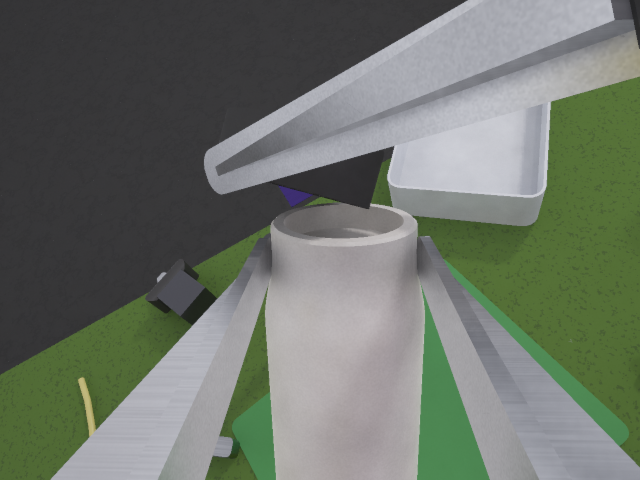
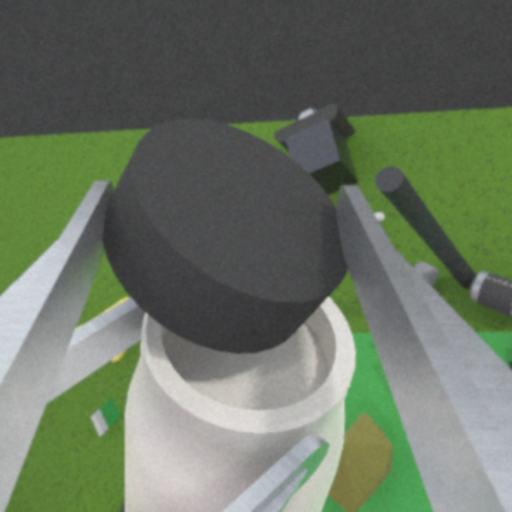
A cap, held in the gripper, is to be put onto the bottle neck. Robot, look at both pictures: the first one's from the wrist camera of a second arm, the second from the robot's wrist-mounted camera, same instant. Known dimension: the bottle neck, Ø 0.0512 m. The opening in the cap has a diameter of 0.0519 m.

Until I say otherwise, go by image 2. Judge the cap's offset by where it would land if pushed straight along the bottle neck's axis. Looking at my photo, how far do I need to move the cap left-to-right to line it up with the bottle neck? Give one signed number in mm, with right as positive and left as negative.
+12 mm
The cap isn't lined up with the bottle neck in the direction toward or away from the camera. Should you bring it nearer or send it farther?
Nearer
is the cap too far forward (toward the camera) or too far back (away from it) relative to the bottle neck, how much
too far back, 13 mm
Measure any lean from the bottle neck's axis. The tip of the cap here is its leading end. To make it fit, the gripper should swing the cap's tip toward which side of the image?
Right
